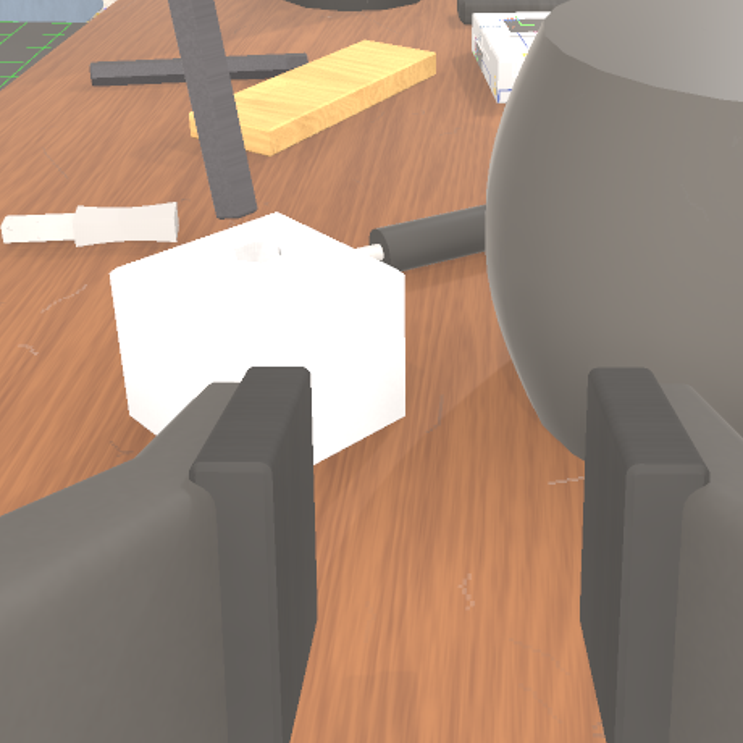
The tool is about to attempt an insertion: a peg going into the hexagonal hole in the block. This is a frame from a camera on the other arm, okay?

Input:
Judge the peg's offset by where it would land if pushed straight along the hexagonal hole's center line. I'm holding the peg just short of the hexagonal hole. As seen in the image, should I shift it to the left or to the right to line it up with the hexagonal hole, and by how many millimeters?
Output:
To the right, 3.3 mm

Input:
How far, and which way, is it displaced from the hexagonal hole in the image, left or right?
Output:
3.3 mm left

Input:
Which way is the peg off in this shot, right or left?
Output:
It's off to the left.

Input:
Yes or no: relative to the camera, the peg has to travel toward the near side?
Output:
Yes

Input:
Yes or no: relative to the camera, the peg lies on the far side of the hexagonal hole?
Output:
Yes

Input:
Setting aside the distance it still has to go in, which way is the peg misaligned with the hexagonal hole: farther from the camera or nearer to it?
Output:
Farther

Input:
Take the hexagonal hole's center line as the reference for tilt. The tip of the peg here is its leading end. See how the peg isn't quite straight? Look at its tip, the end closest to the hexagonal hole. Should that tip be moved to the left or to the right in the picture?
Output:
Left

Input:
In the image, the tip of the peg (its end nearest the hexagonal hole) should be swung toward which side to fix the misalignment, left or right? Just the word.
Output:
left

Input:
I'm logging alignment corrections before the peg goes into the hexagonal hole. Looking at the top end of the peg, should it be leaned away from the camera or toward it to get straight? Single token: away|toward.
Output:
toward
